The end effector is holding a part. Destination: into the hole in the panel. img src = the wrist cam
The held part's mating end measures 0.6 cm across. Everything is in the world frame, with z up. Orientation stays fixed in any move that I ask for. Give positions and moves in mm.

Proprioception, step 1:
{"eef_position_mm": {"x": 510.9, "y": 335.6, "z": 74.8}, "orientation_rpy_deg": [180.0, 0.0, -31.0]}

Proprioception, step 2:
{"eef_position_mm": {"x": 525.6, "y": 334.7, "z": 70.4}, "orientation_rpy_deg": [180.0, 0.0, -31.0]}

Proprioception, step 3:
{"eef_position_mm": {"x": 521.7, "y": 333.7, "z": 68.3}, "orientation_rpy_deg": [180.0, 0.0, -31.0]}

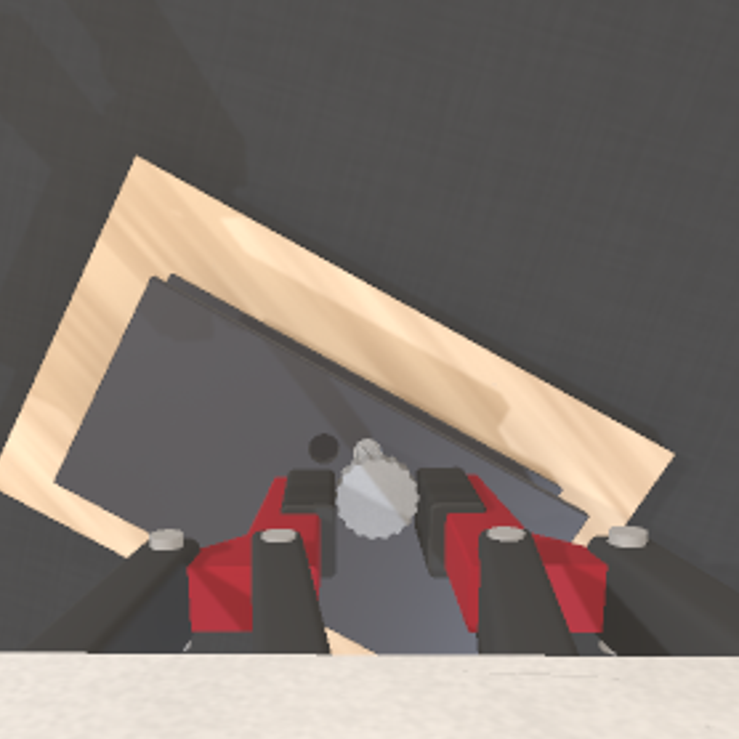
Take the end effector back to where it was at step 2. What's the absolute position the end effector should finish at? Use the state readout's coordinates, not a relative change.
{"x": 525.6, "y": 334.7, "z": 70.4}
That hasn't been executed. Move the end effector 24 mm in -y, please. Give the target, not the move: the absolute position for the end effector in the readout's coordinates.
{"x": 521.7, "y": 309.7, "z": 68.3}
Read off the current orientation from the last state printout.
[180.0, 0.0, -31.0]
